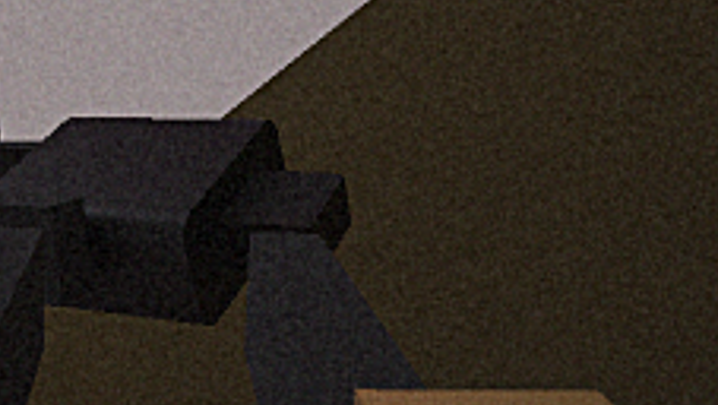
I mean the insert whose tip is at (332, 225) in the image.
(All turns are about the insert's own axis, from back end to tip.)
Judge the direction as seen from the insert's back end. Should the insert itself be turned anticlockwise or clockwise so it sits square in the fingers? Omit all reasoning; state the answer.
anticlockwise
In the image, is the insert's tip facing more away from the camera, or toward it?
toward
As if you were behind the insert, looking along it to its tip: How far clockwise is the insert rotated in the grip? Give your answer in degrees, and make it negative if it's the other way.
20
